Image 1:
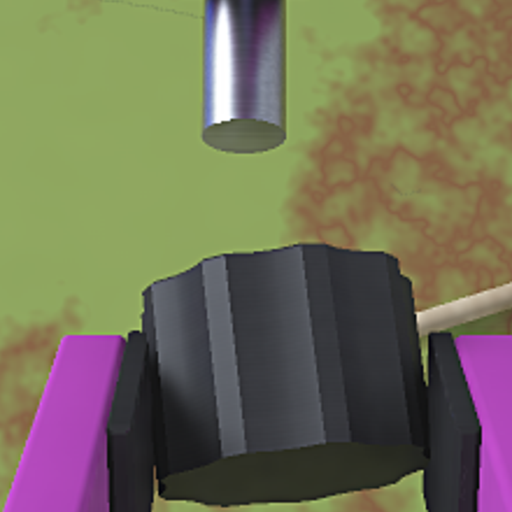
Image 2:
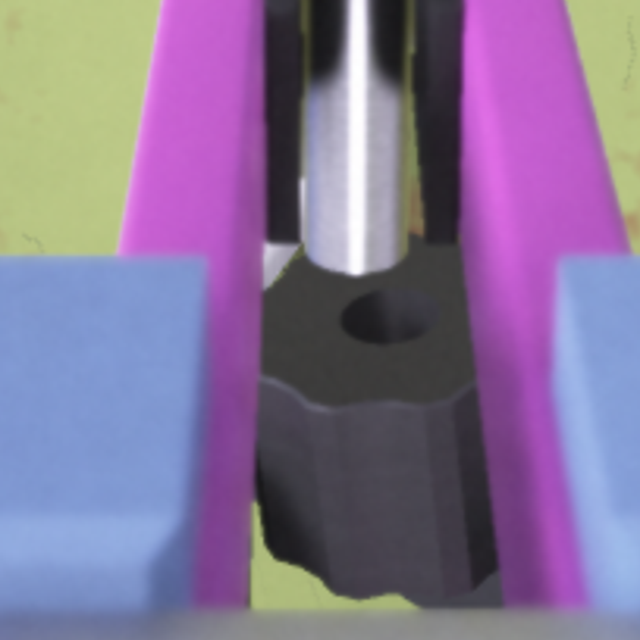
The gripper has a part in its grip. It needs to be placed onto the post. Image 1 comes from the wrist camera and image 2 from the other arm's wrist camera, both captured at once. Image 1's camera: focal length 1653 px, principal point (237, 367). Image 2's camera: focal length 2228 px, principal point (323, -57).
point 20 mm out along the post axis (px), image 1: (242, 373)
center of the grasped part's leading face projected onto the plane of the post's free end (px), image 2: (392, 187)
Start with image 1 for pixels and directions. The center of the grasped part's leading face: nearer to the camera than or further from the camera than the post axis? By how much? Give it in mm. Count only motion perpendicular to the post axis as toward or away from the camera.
further, 8 mm
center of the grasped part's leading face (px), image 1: (273, 290)
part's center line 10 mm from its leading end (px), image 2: (404, 431)
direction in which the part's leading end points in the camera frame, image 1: [-0.11, -0.96, 0.27]
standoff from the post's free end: 10 mm
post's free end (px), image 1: (243, 136)
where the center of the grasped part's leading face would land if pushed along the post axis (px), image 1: (273, 175)
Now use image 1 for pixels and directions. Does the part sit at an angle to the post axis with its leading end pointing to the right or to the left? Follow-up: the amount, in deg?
left, 6°
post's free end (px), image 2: (356, 246)
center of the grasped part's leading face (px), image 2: (390, 315)
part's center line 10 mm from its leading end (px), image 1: (287, 405)
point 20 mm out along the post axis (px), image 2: (354, 496)
